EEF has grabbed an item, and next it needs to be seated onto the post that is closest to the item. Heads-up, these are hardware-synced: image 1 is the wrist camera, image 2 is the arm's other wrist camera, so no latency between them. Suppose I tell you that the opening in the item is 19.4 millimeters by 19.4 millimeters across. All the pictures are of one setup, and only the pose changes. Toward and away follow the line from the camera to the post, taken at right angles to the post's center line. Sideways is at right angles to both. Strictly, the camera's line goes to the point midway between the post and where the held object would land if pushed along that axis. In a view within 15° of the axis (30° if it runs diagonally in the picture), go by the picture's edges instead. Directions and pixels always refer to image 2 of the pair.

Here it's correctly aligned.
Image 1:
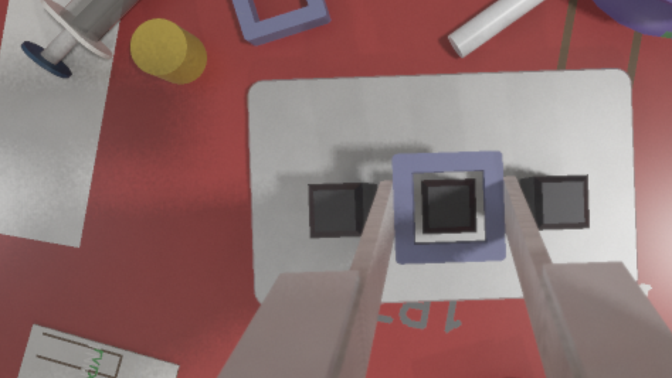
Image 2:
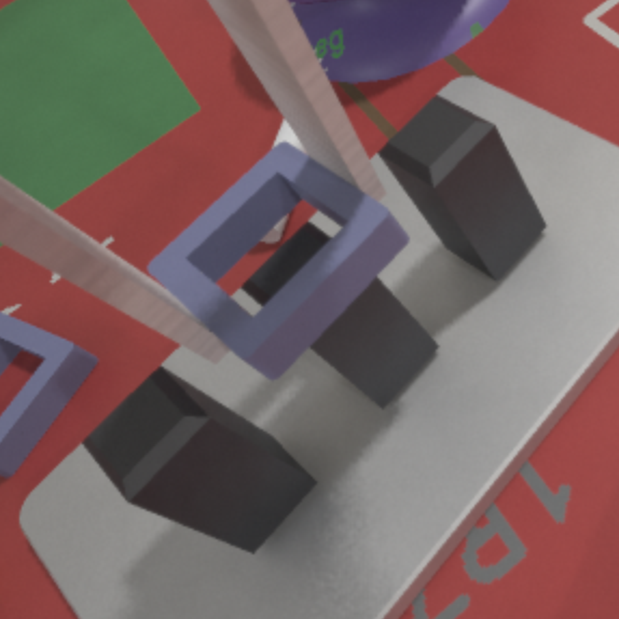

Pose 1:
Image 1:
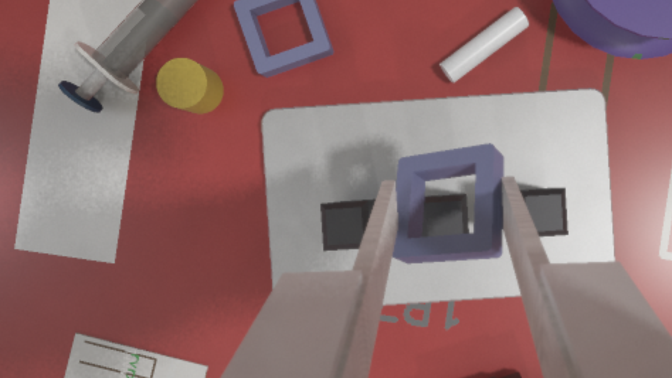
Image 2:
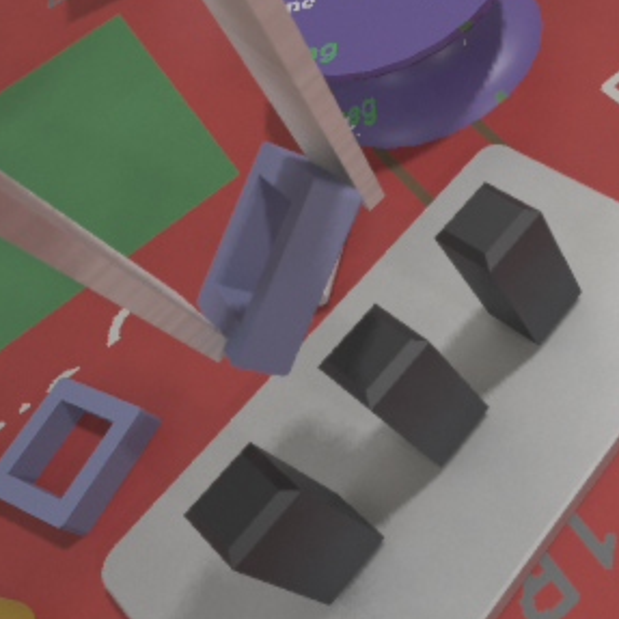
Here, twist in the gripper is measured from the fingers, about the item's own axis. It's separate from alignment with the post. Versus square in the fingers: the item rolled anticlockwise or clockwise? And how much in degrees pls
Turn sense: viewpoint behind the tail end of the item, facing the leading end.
Clockwise, 5°

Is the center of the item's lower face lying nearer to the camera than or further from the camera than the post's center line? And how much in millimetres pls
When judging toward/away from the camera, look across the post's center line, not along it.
Further, 4 mm

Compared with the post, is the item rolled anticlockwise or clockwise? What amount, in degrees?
Clockwise, 2°

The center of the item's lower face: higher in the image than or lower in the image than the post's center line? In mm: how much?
Higher, 3 mm

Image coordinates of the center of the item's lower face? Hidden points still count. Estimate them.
(298, 259)
